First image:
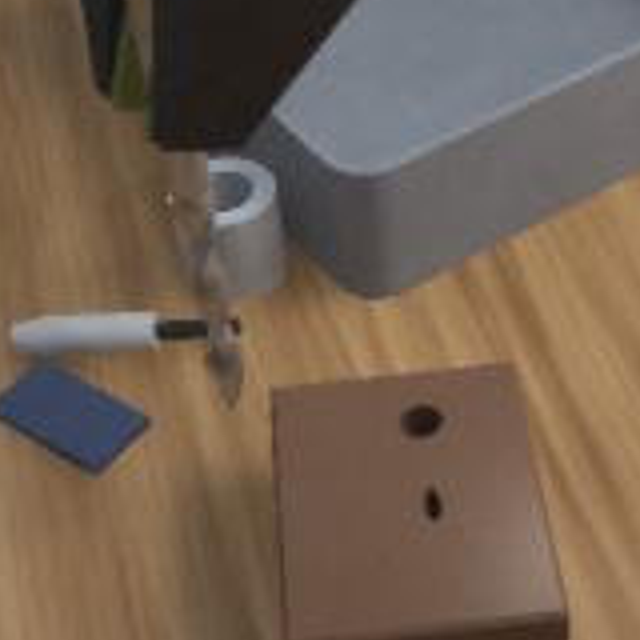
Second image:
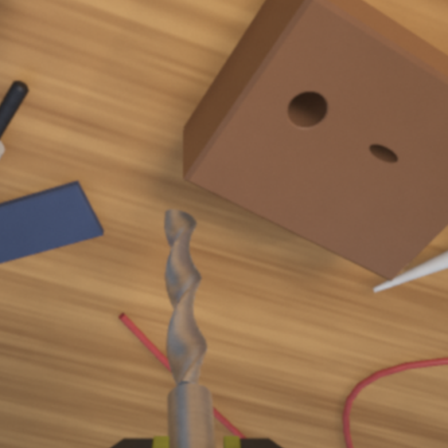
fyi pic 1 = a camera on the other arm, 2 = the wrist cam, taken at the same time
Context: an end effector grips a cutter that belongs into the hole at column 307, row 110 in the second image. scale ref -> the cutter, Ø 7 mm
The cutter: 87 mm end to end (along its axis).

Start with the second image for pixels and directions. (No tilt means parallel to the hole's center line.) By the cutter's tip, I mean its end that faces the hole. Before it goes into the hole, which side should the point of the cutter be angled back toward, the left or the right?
It should be angled back toward the right.
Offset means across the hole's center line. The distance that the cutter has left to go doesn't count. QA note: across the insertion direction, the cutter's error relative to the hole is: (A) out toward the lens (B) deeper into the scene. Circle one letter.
B
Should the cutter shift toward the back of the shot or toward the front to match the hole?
Toward the front
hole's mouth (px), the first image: (420, 420)
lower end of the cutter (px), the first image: (229, 394)
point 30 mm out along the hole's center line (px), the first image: (412, 295)
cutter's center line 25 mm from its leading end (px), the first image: (210, 295)
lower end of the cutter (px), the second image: (180, 216)
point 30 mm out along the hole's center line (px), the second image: (334, 195)
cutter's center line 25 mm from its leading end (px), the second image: (184, 295)
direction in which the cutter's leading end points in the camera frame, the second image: [-0.05, -0.60, 0.80]
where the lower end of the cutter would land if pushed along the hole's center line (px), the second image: (180, 211)
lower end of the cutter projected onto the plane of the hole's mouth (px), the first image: (231, 402)
